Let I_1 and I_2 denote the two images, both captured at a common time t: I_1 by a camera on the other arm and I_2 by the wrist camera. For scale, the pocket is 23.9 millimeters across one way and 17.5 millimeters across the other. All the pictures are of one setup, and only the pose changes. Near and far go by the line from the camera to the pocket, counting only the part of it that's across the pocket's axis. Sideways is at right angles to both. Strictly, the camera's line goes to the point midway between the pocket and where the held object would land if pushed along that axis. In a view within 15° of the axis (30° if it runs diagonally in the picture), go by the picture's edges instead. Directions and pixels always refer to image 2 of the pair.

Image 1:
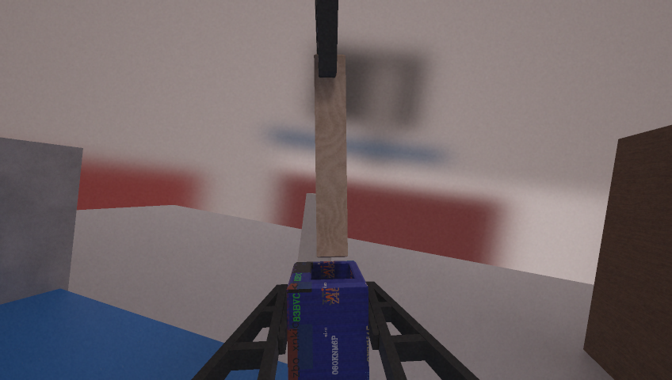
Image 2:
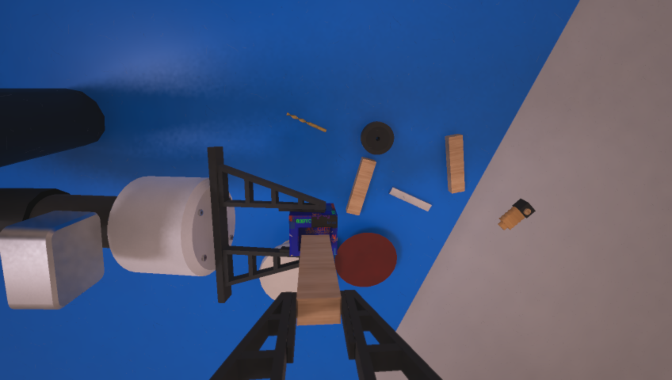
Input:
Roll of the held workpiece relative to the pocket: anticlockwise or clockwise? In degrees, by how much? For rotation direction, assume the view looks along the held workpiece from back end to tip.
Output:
0.0°

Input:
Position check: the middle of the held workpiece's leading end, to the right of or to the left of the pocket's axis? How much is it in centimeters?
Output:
0.00 cm

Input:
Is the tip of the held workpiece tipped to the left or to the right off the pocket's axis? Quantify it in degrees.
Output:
0.0°

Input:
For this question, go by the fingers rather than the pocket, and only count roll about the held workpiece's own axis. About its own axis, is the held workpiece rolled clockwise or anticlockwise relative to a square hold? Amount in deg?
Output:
0.0°

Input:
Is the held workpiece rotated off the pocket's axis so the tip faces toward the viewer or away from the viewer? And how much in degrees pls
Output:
0.0°
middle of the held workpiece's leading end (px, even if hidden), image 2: (315, 243)
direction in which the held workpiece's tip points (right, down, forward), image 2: [-0.09, -0.19, 0.98]

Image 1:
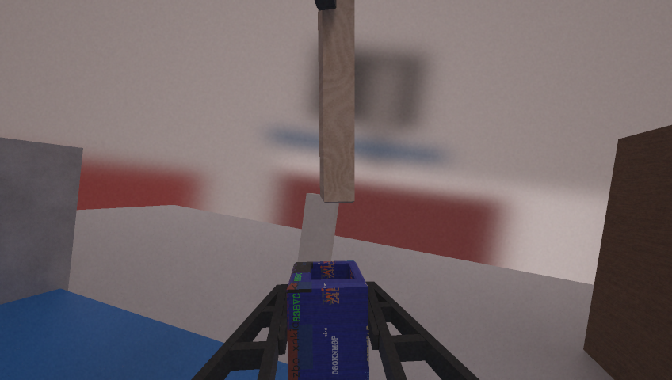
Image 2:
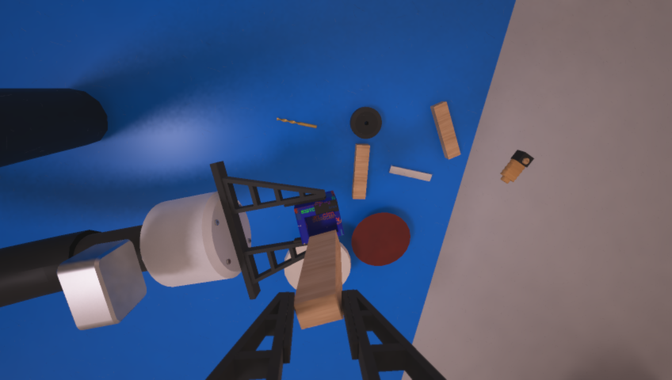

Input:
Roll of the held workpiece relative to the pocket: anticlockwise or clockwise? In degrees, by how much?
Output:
4.2° anticlockwise

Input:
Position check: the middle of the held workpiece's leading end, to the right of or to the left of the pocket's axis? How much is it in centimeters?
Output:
0.09 cm right

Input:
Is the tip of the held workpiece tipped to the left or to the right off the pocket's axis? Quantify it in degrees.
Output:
5.1° right

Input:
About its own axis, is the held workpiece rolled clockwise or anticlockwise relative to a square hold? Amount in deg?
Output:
16.8° anticlockwise

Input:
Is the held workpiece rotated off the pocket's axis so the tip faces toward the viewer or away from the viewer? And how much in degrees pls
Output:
0.4° toward
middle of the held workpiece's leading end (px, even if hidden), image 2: (325, 241)
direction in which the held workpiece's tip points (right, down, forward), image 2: [0.00, -0.20, 0.98]

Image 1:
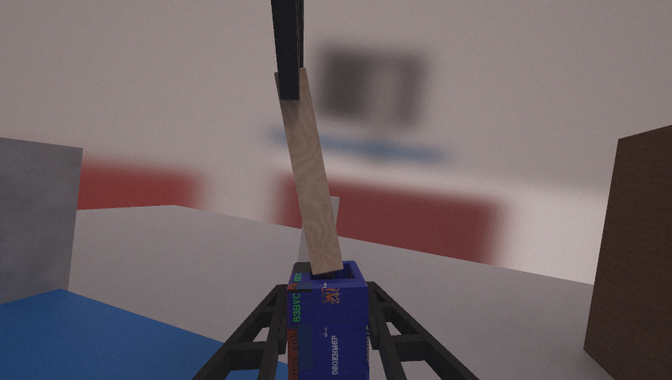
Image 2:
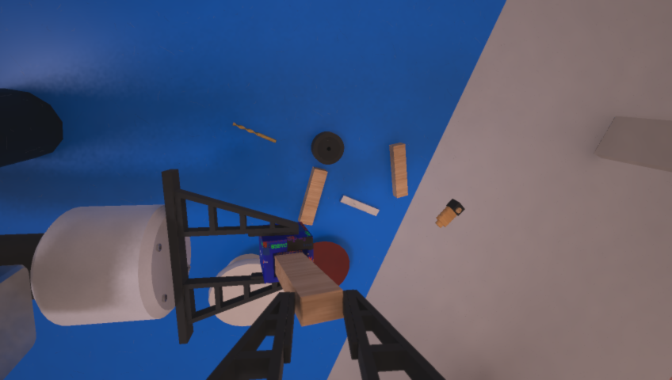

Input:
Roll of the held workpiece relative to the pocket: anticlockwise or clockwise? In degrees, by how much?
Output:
0.2° clockwise

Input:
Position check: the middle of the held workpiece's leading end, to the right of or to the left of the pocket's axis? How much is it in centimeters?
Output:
0.13 cm left

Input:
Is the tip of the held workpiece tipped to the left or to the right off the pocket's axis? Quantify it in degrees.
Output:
3.9° left

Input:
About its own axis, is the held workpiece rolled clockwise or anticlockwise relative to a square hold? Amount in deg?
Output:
2.5° anticlockwise

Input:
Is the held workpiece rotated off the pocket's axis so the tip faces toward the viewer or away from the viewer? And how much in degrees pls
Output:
9.2° away
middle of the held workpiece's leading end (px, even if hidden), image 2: (288, 262)
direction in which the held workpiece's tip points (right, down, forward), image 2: [-0.33, 0.00, 0.94]

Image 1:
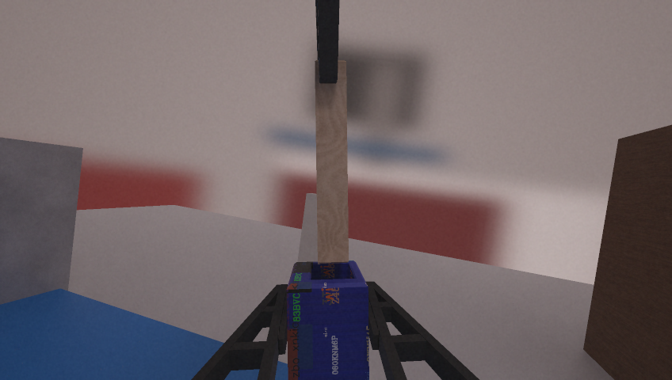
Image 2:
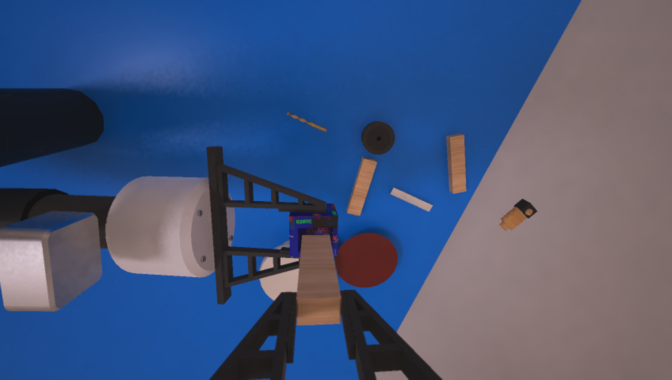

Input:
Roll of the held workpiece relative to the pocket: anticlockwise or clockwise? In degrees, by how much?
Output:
0.0°

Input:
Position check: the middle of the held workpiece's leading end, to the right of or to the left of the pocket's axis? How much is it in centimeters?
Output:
0.01 cm right

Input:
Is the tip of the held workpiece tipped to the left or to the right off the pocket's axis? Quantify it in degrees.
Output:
0.2° right

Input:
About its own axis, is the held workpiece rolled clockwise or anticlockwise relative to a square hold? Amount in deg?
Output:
0.0°

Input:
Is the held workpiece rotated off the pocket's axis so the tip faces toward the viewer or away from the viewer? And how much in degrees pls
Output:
0.1° away
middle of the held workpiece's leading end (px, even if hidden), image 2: (315, 243)
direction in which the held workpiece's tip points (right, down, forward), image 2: [-0.08, -0.18, 0.98]

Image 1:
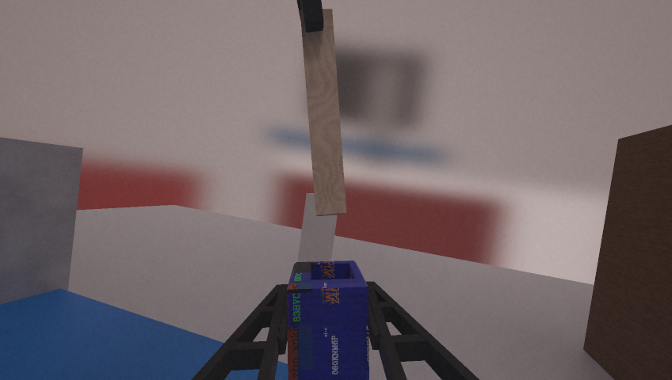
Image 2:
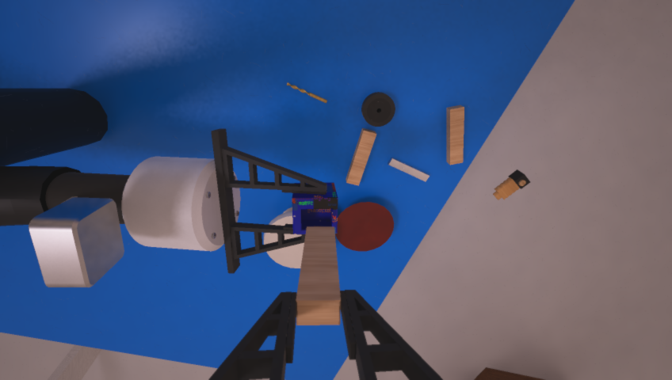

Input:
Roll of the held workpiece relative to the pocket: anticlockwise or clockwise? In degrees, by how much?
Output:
0.3° clockwise

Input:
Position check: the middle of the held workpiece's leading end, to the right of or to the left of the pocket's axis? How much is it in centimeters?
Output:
0.19 cm right

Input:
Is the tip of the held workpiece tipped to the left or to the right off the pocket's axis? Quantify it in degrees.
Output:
2.5° right

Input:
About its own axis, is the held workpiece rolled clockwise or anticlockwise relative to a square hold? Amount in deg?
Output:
0.1° clockwise

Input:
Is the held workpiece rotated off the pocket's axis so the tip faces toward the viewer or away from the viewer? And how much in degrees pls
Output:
3.7° away
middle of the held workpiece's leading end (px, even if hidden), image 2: (320, 234)
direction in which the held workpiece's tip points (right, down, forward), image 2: [-0.04, -0.27, 0.96]
